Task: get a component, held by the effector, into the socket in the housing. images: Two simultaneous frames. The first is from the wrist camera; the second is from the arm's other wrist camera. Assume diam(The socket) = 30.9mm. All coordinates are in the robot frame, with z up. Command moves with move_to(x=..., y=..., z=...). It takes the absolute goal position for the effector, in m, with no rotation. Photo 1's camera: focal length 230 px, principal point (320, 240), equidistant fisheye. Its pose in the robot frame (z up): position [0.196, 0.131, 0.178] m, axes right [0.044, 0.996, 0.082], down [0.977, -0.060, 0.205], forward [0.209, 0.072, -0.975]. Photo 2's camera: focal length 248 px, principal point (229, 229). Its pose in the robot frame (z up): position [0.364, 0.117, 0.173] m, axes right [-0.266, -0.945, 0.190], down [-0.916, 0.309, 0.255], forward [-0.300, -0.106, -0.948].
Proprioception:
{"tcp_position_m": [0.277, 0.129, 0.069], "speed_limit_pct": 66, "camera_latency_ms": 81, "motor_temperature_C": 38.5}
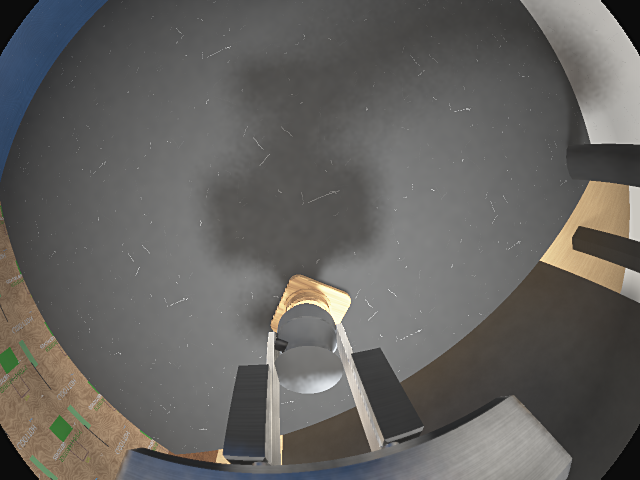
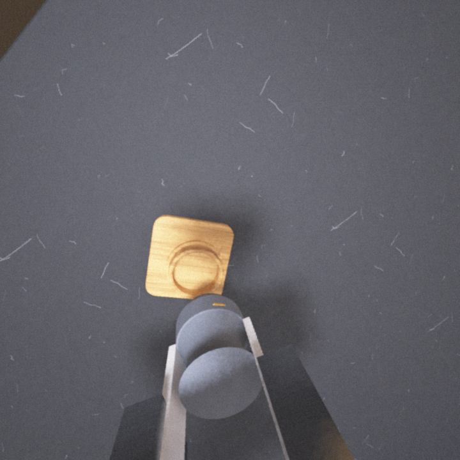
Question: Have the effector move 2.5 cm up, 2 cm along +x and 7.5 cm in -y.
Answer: move_to(x=0.297, y=0.054, z=0.094)
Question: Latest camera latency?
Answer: 81 ms
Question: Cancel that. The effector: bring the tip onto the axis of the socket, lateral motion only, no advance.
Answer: move_to(x=0.291, y=0.130, z=0.069)
